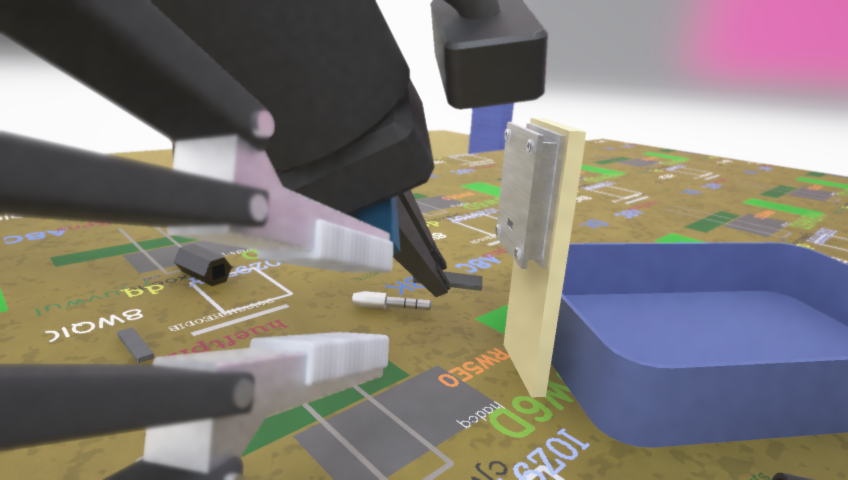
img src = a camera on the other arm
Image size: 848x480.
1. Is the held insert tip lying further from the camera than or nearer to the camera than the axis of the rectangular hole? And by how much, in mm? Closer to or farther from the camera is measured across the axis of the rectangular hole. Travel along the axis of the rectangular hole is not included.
further, 15.3 mm
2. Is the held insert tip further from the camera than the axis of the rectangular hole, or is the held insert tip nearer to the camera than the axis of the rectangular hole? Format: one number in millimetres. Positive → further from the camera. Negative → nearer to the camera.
15.3
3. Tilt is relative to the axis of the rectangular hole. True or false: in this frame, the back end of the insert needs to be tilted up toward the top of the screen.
False
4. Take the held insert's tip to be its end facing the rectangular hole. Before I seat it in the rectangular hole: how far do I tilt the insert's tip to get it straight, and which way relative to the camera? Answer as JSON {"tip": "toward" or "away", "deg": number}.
{"tip": "away", "deg": 8}
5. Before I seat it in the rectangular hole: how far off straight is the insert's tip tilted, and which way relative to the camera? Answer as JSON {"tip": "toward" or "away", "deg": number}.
{"tip": "toward", "deg": 8}
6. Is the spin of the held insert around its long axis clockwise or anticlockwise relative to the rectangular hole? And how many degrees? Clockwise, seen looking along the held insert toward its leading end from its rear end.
Can't tell exactly from this view: somewhere between 30 degrees clockwise and 0 degrees. I'd look again from closer, or from another side.
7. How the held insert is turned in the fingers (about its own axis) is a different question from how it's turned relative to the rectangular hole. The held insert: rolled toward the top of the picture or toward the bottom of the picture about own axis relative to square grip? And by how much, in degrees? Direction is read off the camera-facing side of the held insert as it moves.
Hard to tell from this view: probably between 13 degrees up and 16 degrees down. I'd look again from closer, or from another side.
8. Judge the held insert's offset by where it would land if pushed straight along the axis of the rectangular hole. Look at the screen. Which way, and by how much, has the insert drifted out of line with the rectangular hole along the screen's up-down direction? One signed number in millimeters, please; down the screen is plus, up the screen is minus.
+30.0 mm
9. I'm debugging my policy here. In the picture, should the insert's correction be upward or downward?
Upward
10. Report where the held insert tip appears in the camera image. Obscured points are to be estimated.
(481, 283)
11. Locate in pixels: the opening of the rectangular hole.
(509, 223)
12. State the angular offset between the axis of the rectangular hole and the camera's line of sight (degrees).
72 degrees
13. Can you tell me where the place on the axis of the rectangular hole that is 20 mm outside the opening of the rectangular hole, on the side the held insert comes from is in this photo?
(470, 223)
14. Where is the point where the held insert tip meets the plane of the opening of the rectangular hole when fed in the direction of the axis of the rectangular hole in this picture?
(501, 283)
